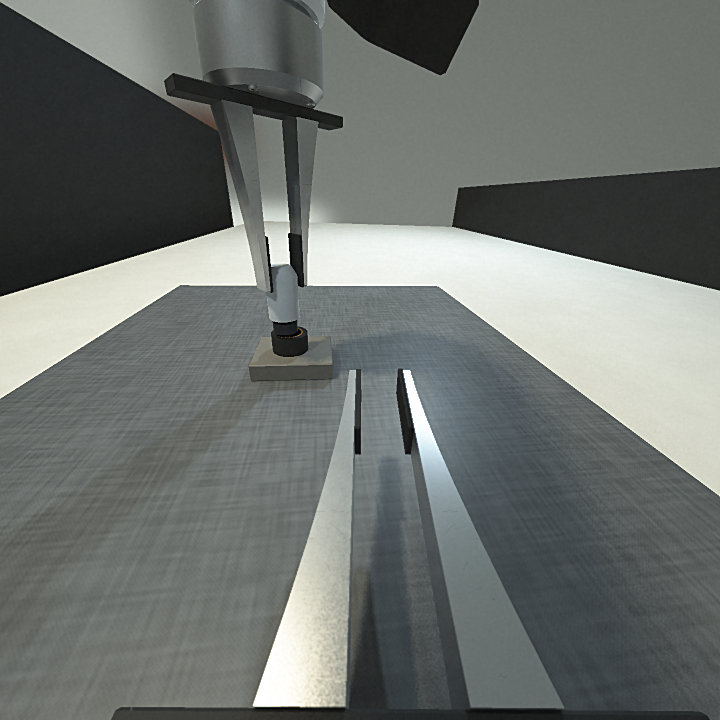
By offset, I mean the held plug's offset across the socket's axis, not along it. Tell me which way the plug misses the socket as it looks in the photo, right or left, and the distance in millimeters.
Left, 3 millimeters
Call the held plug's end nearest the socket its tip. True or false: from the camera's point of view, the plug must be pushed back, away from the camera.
True
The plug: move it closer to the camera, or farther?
Farther
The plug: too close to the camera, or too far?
Too close
